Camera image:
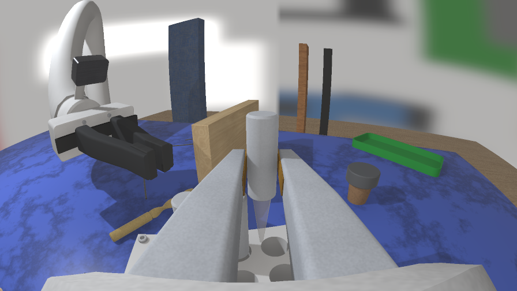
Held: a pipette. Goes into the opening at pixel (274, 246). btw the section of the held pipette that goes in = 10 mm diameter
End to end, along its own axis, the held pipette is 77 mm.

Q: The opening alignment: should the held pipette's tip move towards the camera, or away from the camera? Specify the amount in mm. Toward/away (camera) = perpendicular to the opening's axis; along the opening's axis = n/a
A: 1.9 mm towards

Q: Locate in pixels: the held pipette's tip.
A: (261, 241)

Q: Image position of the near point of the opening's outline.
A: (274, 256)

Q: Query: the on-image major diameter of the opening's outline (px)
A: 28

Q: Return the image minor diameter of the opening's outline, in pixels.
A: 20

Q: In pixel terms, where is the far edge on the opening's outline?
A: (274, 236)

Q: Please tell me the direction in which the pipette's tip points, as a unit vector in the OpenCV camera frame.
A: [0.00, 0.94, 0.35]

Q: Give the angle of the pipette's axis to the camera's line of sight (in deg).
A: 42

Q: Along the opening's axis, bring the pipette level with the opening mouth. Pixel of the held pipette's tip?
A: (261, 243)

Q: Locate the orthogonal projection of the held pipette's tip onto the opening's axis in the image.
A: (274, 244)

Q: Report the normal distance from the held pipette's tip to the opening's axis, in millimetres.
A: 8.6
